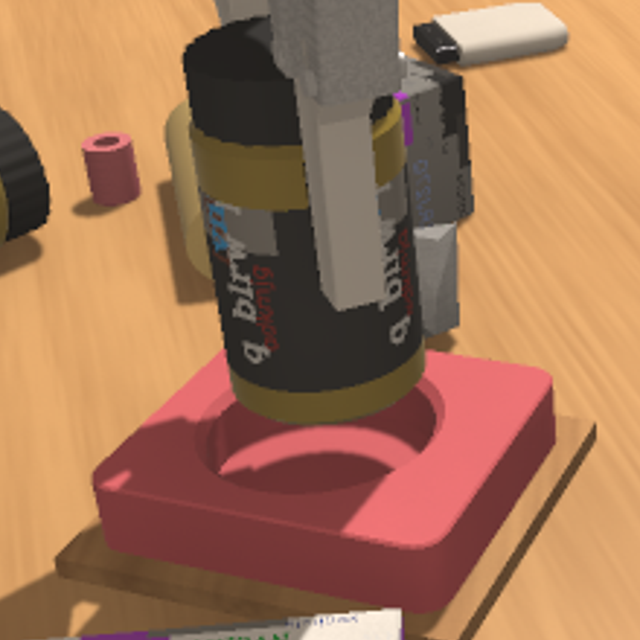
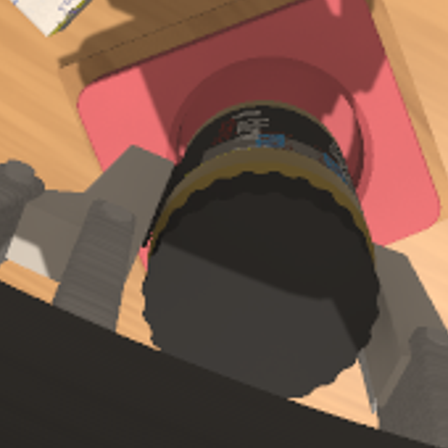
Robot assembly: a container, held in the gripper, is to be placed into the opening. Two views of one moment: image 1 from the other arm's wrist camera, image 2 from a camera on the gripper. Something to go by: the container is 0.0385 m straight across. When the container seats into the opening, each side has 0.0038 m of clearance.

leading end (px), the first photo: (330, 378)
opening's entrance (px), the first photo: (320, 420)
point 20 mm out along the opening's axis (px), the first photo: (308, 335)
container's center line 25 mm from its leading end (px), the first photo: (315, 267)
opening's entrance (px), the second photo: (269, 158)
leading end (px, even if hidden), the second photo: (263, 179)
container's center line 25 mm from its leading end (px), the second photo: (262, 213)
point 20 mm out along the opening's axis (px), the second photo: (270, 181)
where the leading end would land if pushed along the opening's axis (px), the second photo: (263, 169)
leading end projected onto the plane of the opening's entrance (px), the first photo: (335, 417)

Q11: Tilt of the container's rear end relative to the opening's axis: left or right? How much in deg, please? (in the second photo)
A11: 0 deg

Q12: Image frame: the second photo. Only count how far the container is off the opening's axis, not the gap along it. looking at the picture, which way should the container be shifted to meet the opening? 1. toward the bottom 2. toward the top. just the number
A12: 2

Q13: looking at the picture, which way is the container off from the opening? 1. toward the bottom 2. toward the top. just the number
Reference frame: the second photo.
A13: 1

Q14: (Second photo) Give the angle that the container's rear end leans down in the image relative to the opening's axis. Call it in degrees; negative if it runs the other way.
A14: 0
